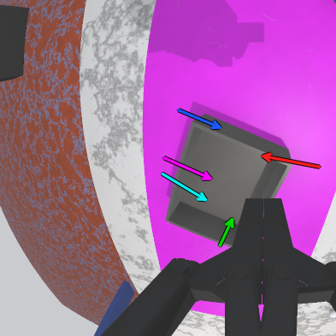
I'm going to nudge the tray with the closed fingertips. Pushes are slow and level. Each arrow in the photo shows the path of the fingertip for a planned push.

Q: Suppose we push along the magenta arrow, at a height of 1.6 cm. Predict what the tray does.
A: It slides along with almost no turn.
